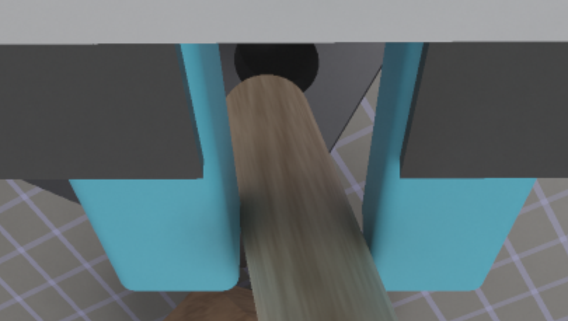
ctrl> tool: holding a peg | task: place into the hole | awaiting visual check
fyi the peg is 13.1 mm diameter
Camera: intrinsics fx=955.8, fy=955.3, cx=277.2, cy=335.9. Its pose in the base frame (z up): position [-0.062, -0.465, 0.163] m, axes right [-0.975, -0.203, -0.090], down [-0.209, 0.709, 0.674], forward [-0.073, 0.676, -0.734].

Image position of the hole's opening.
(276, 62)

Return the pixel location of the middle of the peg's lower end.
(265, 119)

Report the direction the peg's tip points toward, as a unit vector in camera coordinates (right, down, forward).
[-0.12, -0.56, 0.82]

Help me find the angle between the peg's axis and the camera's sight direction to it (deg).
22

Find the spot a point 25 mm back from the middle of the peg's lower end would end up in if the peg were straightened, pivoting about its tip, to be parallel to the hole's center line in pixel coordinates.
(245, 220)

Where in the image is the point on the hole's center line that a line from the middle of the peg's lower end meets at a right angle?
(265, 118)

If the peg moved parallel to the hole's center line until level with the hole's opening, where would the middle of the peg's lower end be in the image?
(276, 62)

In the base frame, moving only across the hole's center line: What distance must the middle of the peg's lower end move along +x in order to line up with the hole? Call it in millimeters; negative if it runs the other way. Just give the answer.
0.0

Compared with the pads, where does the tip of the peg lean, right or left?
Left

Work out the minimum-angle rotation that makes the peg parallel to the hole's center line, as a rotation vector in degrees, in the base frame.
[-11, 10, 0]

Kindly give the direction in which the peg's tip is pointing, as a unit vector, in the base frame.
[0.18, 0.18, -0.97]

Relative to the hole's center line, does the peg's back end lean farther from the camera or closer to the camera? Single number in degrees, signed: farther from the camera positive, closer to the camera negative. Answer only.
-10
